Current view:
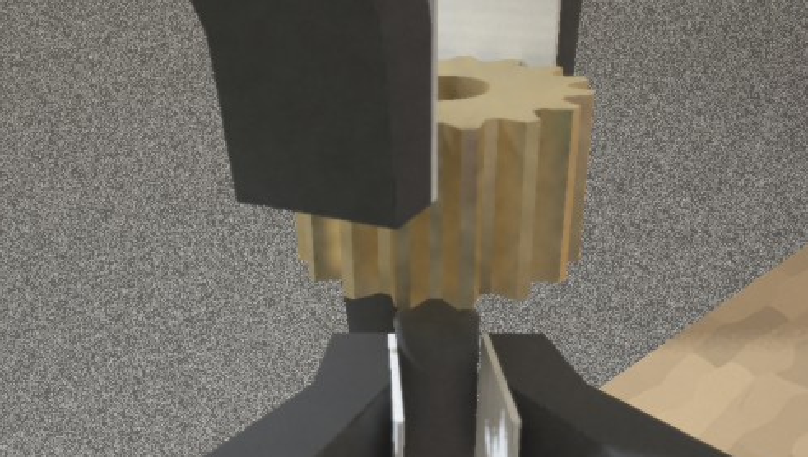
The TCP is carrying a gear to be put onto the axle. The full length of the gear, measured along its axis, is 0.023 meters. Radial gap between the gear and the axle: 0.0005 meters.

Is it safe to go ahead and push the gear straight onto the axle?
Yes. It's lined up and straight, so guide it straight on.
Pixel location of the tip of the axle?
[437, 308]
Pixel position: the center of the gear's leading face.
[436, 247]
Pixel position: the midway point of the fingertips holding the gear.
[427, 143]
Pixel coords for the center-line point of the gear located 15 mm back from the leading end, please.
[437, 144]
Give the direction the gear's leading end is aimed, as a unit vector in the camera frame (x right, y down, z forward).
[0.03, 0.86, 0.51]
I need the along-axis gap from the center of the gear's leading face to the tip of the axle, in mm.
9.8
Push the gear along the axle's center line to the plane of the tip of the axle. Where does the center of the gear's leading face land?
[436, 307]
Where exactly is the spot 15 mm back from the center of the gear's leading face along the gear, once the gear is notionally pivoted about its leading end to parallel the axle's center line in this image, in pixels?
[437, 144]
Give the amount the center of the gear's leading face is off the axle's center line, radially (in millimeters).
0.2
